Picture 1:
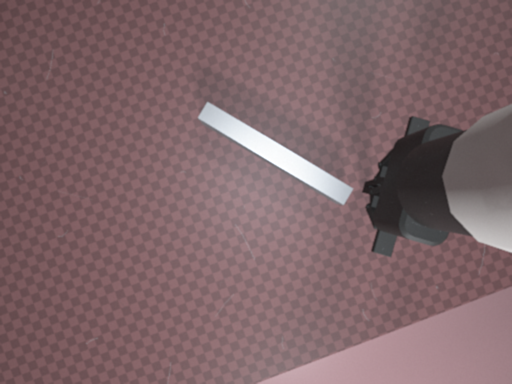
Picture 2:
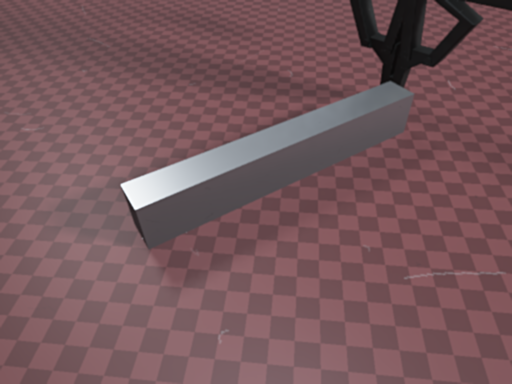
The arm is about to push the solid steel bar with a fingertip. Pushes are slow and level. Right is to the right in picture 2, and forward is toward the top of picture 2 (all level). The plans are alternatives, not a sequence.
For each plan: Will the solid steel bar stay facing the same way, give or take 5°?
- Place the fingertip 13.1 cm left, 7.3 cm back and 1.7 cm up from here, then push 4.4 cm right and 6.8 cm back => No.
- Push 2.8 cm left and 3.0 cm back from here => Yes.
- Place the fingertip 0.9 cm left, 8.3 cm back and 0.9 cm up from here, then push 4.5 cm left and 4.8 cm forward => No.
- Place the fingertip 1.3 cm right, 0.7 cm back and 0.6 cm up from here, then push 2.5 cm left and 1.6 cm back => Yes.
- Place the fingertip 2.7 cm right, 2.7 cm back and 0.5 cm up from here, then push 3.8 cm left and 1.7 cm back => Yes.
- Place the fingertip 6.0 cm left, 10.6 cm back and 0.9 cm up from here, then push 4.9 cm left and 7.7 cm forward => No.
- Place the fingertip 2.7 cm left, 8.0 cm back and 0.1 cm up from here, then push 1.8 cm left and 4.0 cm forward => No.
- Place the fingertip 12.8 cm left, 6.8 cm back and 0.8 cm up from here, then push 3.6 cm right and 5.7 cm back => No.
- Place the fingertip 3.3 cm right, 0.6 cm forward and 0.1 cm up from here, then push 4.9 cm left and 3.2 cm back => Yes.
